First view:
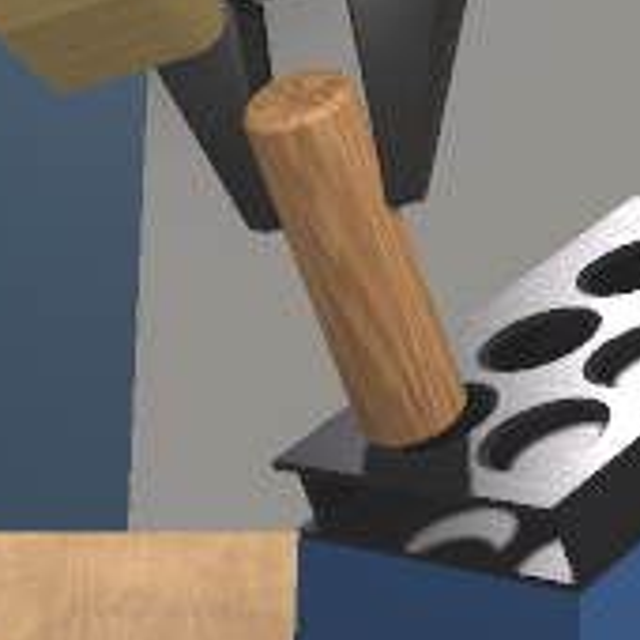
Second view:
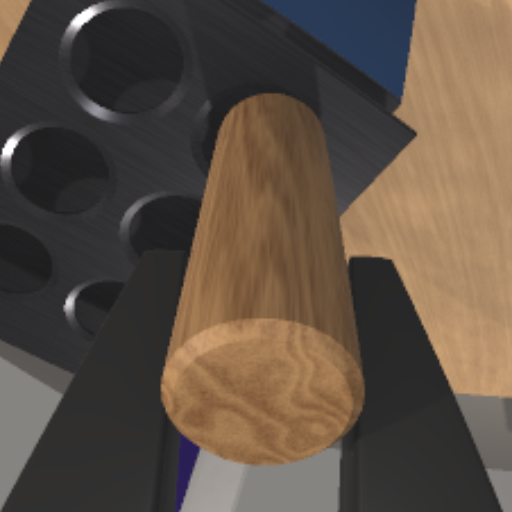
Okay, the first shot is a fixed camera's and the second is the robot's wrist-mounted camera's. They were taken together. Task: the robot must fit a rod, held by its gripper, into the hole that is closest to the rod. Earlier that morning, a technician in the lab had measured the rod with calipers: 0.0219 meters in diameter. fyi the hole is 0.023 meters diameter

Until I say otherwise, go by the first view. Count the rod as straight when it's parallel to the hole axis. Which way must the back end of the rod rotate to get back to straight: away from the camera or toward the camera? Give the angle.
Away from the camera, 8°
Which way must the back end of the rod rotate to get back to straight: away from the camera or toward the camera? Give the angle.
Away from the camera, 8°
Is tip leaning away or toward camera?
away
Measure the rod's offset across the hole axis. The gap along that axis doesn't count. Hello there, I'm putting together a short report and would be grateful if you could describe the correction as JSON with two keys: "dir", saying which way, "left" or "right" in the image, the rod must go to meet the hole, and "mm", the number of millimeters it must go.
{"dir": "right", "mm": 3}
